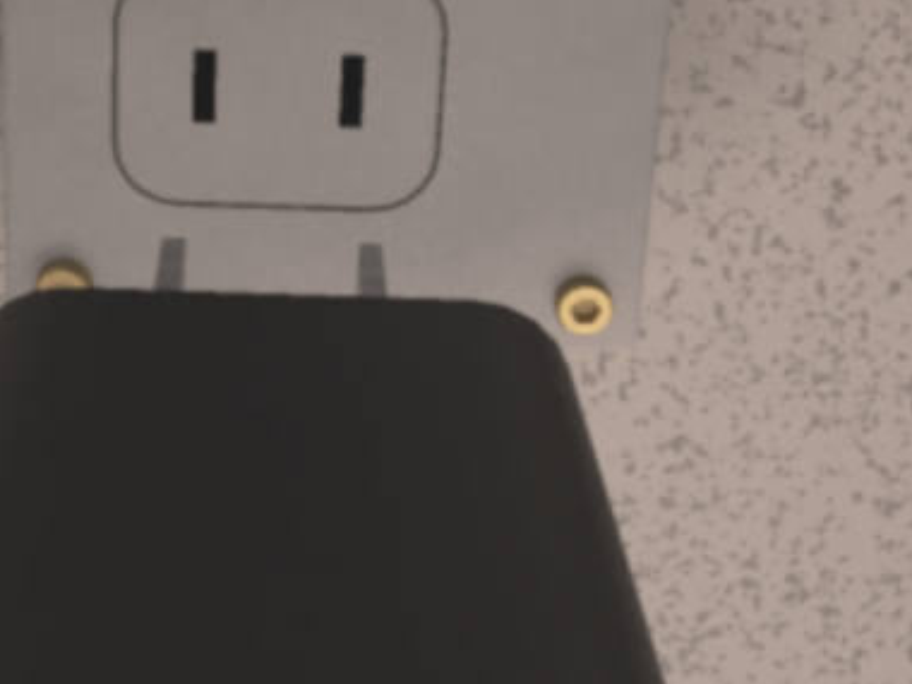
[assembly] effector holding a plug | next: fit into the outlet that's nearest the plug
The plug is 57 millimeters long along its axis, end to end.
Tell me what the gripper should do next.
It's lined up and straight, so guide it straight in.
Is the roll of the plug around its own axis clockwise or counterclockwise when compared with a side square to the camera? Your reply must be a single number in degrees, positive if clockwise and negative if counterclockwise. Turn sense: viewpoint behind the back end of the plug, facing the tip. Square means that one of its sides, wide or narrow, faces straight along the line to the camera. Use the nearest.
0.0
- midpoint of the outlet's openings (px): (278,89)
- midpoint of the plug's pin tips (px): (270,280)
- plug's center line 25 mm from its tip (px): (260,591)
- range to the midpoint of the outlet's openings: 11.8 cm
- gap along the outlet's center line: 28.1 mm
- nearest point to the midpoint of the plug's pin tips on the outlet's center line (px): (271,280)
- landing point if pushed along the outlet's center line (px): (277,88)
